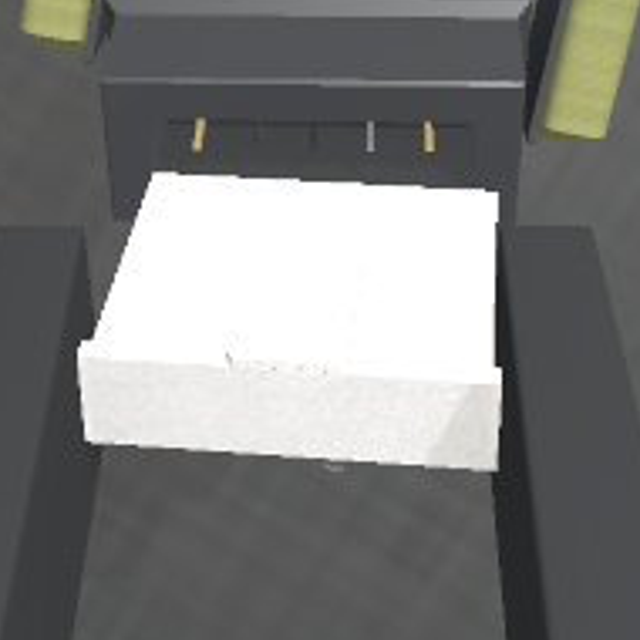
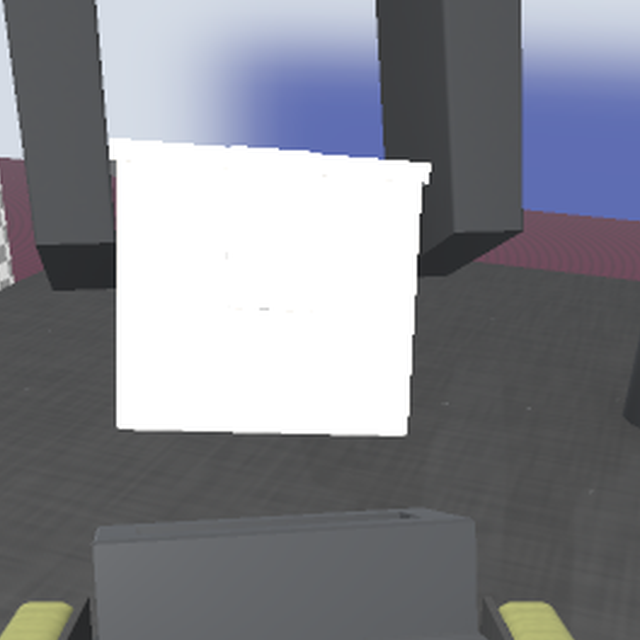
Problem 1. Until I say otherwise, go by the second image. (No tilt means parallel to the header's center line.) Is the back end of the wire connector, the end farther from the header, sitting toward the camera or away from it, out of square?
Toward the camera
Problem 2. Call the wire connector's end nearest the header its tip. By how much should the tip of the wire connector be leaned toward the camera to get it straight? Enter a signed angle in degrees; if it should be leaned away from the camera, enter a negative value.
4°
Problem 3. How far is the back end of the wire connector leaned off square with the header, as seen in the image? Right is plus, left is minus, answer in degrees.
4°
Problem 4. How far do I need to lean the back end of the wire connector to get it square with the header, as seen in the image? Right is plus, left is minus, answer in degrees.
-4°
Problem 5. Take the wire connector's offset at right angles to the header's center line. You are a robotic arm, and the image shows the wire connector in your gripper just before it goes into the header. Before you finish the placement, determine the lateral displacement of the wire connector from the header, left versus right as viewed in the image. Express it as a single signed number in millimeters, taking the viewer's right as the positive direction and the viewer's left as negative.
-1.5 mm
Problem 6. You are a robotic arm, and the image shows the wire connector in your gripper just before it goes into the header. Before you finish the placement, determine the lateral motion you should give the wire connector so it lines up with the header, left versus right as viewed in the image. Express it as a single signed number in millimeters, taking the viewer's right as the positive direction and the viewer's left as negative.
+1.5 mm
